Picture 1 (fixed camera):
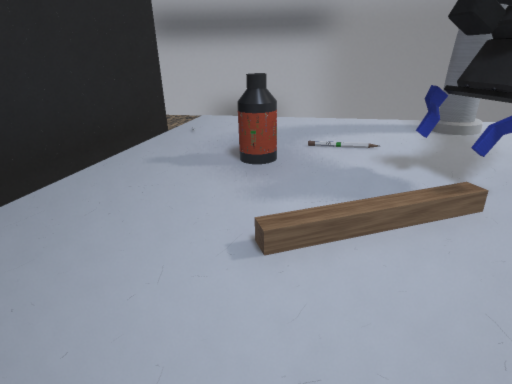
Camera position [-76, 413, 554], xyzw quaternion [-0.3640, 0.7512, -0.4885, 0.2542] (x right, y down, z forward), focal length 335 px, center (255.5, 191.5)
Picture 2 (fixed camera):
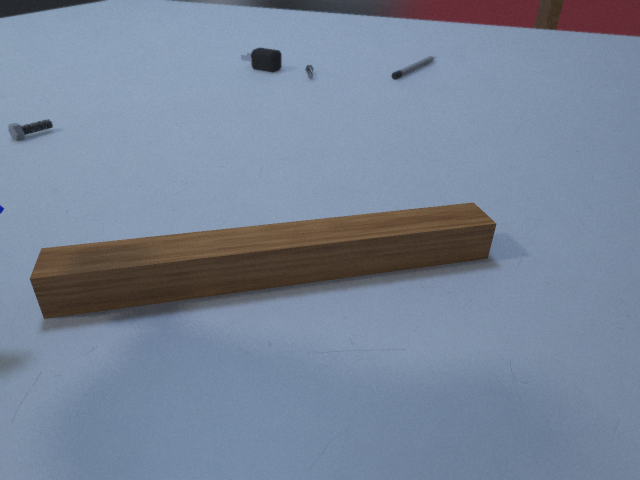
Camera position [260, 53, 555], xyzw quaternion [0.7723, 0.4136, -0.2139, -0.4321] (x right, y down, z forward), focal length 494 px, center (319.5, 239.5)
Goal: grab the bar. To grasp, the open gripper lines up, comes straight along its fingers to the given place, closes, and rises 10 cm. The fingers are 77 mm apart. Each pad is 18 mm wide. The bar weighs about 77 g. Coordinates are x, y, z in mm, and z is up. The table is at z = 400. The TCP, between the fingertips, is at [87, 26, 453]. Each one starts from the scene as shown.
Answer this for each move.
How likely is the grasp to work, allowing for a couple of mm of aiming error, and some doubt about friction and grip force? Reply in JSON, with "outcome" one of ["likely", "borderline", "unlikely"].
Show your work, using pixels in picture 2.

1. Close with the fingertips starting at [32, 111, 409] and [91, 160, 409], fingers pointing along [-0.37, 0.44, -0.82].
Open fingertips: [159, 244] and [296, 271]
Their height above the table: 9 mm
Way in: a finger hits the bar at [130, 242].
Answer: {"outcome": "unlikely"}

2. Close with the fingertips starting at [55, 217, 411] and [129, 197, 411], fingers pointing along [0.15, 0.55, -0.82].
Open fingertips: [345, 209] and [403, 283]
Their height above the table: 11 mm
Way in: clear.
The fingers overlap it by 20 mm from their tips.
Width at the pads: 25 mm
Once gripped, the pads press on it head-on.
Weight: about 77 g
Center of mass: [283, 253]
The pads can hold that.
Answer: {"outcome": "likely"}

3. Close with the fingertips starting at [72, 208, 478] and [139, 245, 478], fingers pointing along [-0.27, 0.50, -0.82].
Open fingertips: [356, 110] and [517, 139]
Their height above the table: 78 mm
Way in: clear.
Between the pads: nothing. They close 61 mm short of it.
Answer: {"outcome": "unlikely"}
